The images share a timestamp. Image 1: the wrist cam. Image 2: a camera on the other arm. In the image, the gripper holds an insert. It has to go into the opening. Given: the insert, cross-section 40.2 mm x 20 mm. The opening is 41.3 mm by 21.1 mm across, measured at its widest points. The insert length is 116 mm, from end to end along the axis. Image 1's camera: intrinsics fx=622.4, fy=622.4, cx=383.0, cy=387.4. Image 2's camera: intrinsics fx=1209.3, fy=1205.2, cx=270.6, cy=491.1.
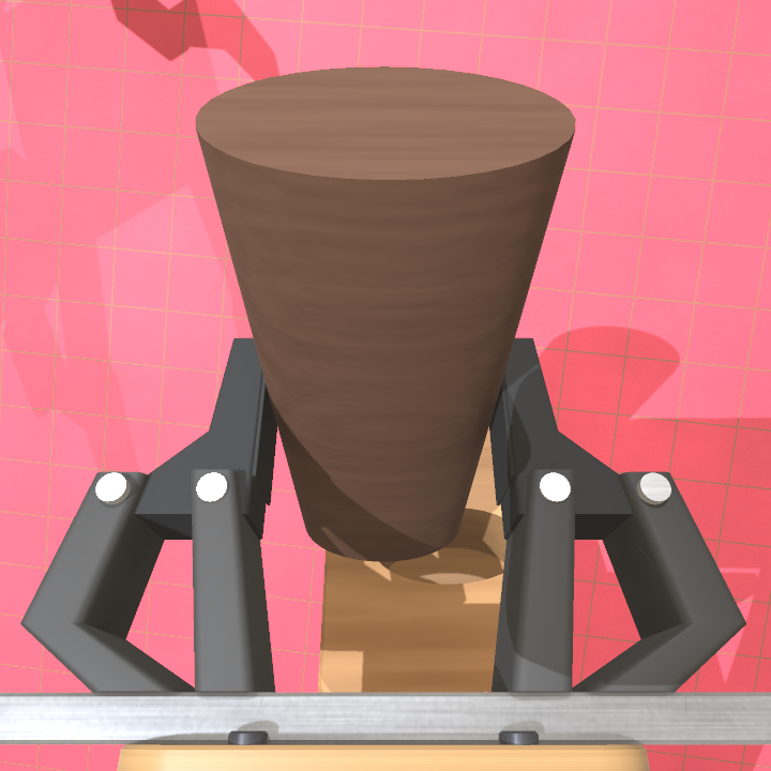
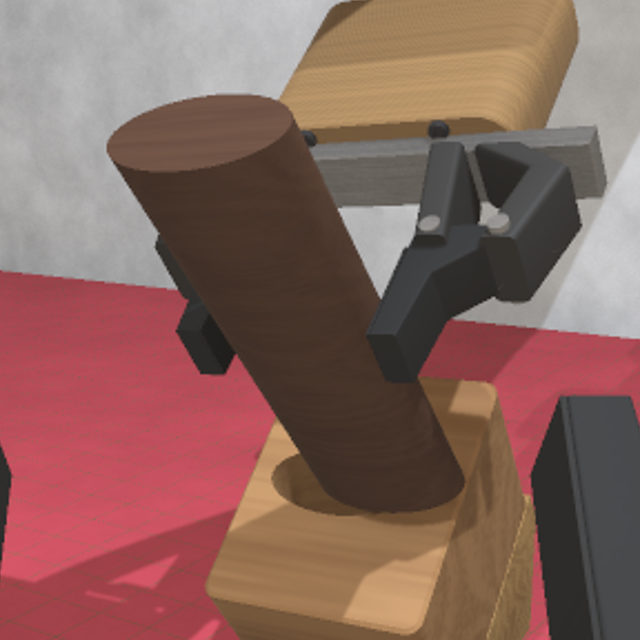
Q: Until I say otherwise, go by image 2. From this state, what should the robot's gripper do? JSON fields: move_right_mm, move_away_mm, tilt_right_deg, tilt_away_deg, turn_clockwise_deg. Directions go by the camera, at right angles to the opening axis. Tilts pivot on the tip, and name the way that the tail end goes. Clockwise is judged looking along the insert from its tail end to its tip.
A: {"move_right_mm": -12.0, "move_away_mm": 12.7, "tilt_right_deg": 4, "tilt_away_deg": -2, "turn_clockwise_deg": 0}
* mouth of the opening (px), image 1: [449, 544]
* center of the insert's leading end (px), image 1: [382, 523]
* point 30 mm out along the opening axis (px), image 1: [449, 501]
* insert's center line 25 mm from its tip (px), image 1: [382, 483]
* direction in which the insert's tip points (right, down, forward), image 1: [0.00, 0.55, 0.83]
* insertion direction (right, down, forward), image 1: [0.08, 0.54, 0.84]
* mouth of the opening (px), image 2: [341, 481]
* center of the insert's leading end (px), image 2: [390, 479]
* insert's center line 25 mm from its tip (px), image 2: [358, 422]
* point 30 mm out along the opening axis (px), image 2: [310, 415]
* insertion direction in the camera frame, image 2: [0.30, 0.54, 0.78]
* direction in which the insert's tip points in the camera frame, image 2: [0.38, 0.54, 0.75]
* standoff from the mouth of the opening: 0.009 m
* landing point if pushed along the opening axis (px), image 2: [398, 499]
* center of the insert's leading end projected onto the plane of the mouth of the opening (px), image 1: [385, 536]
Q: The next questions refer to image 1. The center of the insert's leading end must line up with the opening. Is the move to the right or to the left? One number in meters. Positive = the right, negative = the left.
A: 0.017
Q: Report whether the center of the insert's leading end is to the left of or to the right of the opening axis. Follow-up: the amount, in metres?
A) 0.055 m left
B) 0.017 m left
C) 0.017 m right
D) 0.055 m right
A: B
